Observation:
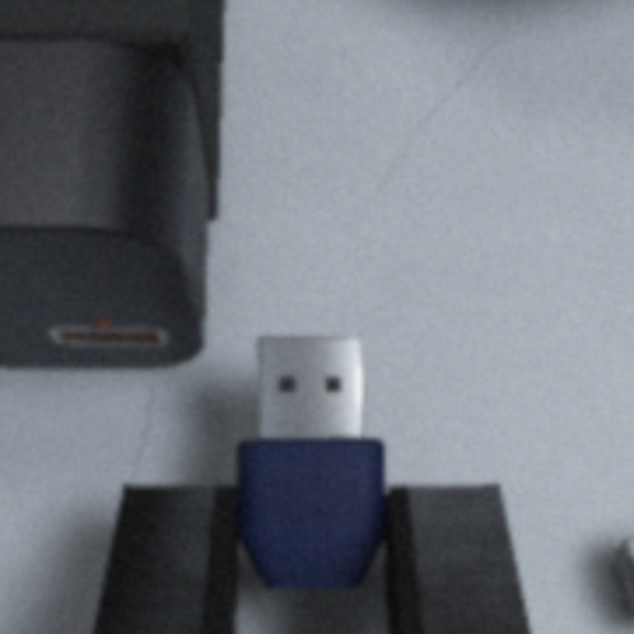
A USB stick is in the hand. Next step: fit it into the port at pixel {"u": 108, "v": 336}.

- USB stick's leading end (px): (309, 337)
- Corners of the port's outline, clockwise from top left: (55, 329), (157, 330), (161, 342), (61, 341)
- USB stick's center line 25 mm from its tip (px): (312, 551)
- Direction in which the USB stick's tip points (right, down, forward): [-0.01, -0.98, 0.19]
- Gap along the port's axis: 1.9 mm
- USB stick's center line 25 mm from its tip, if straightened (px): (310, 549)
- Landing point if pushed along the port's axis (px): (309, 322)

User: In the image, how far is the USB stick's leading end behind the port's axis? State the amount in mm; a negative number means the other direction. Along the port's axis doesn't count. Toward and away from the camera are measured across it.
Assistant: -7.9

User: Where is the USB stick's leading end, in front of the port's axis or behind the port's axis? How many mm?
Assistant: In front, 7.9 mm

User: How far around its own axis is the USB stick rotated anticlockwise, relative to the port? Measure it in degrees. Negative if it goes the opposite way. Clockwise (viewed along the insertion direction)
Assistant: 0

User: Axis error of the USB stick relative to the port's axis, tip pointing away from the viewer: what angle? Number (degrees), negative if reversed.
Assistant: -10

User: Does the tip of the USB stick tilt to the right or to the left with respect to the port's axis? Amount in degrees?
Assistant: Left, 1°
